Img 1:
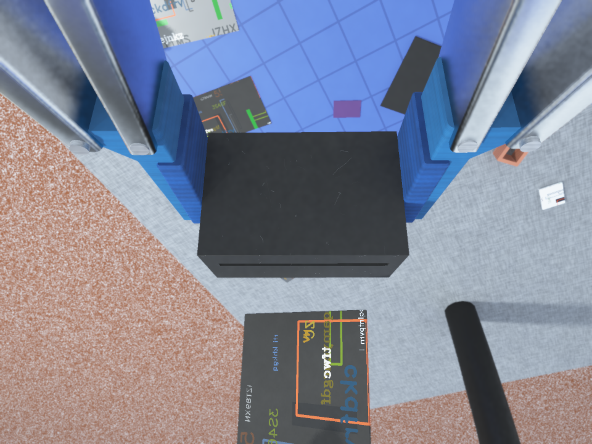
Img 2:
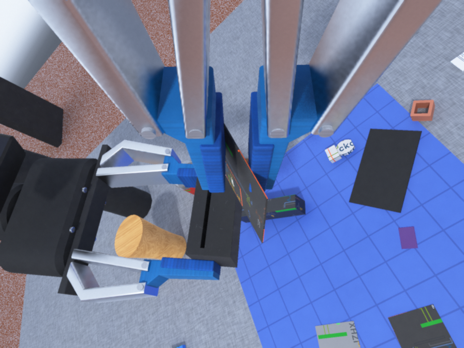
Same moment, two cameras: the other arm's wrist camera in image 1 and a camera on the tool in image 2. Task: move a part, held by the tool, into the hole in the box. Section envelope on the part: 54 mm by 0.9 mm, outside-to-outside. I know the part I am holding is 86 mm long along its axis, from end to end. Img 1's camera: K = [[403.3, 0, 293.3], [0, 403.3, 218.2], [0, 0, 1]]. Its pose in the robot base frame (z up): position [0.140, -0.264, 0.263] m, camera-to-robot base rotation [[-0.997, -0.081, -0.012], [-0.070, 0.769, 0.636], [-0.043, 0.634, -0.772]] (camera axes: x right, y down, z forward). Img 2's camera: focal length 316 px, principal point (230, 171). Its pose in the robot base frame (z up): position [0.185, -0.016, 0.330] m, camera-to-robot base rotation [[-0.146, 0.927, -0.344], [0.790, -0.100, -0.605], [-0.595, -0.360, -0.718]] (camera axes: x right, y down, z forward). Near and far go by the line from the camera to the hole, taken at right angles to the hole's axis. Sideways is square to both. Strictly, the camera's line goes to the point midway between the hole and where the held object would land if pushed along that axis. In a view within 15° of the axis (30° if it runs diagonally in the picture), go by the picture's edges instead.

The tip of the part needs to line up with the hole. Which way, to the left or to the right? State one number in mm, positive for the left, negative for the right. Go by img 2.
+22.8

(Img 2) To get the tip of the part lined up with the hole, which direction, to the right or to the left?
Left

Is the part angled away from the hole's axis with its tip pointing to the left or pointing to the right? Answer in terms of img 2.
Left

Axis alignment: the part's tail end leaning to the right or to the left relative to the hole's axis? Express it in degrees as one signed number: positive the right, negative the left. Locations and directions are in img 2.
+2
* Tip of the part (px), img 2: (242, 206)
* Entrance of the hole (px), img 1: (303, 264)
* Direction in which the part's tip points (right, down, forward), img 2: [0.07, 0.40, 0.91]
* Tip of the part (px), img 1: (300, 311)
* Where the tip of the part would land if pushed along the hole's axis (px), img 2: (244, 212)

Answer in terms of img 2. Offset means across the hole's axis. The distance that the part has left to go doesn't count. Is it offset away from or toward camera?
Toward

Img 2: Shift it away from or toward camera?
Away
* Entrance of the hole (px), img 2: (207, 208)
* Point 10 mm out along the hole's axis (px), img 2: (204, 203)
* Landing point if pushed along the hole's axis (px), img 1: (300, 281)

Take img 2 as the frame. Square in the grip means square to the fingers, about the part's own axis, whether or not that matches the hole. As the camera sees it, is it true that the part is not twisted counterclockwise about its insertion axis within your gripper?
No
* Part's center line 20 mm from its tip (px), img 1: (299, 367)
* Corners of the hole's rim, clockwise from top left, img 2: (210, 172), (214, 172), (204, 248), (200, 247)
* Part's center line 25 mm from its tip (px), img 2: (241, 193)

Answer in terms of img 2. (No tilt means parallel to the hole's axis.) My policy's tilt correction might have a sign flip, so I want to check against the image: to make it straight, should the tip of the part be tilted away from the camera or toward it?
The tip should be tilted toward the camera.

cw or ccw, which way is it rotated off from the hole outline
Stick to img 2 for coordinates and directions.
ccw
